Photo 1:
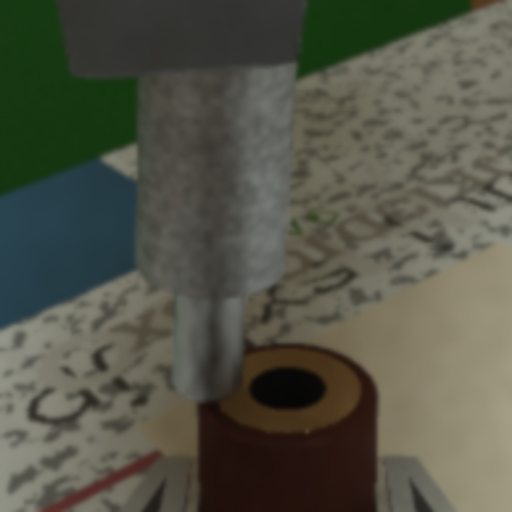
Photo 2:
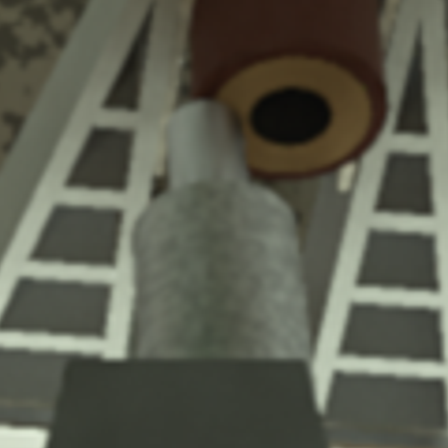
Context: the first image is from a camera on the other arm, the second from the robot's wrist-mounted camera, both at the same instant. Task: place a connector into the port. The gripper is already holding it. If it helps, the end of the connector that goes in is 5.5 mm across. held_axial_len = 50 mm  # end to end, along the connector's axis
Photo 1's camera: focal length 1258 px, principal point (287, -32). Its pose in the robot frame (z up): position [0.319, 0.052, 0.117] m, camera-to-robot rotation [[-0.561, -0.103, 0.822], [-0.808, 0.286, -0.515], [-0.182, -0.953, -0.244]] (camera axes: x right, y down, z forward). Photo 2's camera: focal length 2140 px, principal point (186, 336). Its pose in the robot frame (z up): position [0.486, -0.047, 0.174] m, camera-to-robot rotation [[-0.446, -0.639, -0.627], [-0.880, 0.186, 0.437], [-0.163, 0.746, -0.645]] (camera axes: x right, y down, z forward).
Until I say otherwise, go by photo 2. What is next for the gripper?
Swing the connector's back end 2° to the left, pivoting on its tip. Move the connector 6.3 mm to the right and 0.6 mm further from the camera. Then slide it straight in.
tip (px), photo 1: (207, 388)
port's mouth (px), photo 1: (287, 388)
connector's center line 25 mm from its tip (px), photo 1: (216, 86)
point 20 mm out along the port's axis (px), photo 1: (287, 150)
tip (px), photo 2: (203, 119)
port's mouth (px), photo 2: (290, 116)
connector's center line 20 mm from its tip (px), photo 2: (223, 339)
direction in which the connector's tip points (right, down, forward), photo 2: [-0.06, -0.78, 0.62]
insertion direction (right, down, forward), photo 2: [-0.02, -0.77, 0.64]
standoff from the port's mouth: 0.4 mm
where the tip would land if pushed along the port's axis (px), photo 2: (203, 115)
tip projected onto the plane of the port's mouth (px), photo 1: (207, 393)
